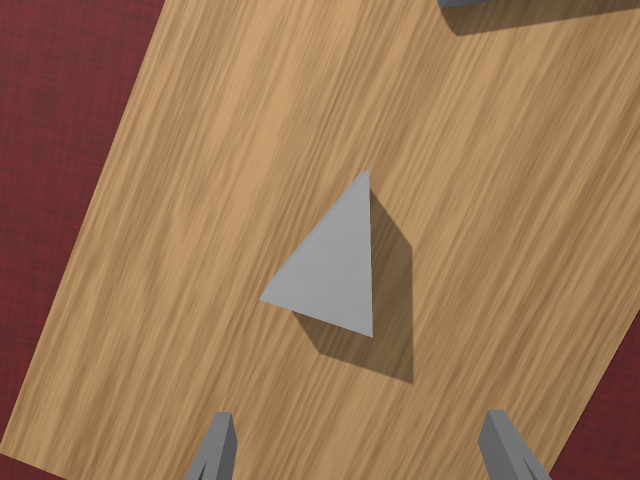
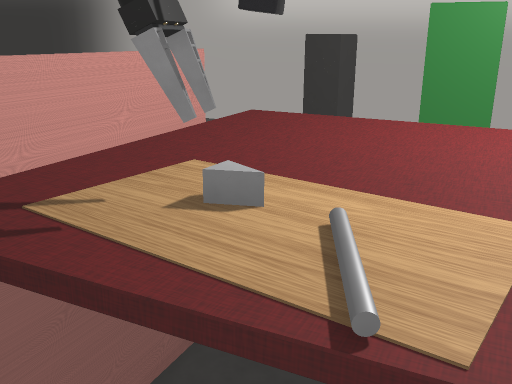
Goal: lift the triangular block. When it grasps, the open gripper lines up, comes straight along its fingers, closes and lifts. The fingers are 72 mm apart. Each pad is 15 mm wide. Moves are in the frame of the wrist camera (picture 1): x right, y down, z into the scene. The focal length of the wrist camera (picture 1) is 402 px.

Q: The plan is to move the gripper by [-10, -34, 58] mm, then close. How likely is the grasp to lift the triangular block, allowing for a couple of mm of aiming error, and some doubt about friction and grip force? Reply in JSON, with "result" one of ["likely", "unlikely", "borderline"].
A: {"result": "borderline"}

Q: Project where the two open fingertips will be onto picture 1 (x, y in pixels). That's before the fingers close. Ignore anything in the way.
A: [239, 288] and [405, 286]

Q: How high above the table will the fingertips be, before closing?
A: 42 mm
